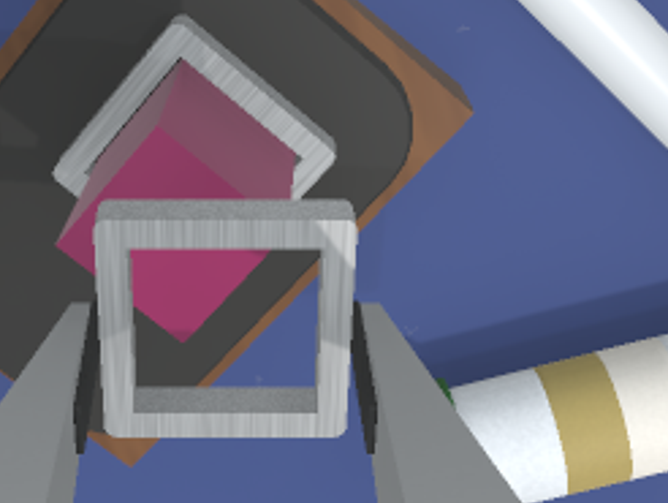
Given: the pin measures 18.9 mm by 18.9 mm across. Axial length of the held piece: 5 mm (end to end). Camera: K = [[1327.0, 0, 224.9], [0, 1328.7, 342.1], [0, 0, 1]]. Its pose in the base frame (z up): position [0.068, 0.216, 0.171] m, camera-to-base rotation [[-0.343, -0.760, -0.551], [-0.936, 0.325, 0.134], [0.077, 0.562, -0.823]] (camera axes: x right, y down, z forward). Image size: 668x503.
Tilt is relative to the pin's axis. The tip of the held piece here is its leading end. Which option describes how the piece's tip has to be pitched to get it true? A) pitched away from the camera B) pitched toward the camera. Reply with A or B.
A
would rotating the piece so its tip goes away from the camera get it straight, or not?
yes
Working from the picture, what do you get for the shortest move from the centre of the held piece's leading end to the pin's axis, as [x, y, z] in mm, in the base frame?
[7.2, 4.4, -1.7]
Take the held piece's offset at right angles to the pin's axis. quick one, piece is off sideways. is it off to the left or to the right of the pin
to the right
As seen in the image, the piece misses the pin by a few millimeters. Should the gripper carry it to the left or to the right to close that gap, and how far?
To the left, 7.8 mm
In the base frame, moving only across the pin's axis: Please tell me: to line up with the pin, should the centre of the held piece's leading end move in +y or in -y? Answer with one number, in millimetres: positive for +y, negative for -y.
4.4
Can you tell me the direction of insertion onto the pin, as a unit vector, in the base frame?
[-0.17, -0.10, -0.98]
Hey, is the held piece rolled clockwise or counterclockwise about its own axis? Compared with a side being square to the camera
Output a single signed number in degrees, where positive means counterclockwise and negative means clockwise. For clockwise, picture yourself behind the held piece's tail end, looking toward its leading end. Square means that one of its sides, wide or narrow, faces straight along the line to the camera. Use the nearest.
0
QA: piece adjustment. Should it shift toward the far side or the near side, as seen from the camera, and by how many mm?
Near side, 3.8 mm
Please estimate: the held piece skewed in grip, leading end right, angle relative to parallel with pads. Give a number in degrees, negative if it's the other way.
0
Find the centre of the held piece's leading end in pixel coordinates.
(225, 309)
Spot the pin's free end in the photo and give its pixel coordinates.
(170, 238)
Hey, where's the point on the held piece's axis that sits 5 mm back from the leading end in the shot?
(225, 332)
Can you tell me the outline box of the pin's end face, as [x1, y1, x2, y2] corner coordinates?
[55, 125, 288, 343]
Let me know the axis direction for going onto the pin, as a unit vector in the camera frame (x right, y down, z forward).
[0.08, -0.45, 0.89]
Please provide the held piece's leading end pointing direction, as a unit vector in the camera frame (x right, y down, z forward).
[0.00, -0.52, 0.86]
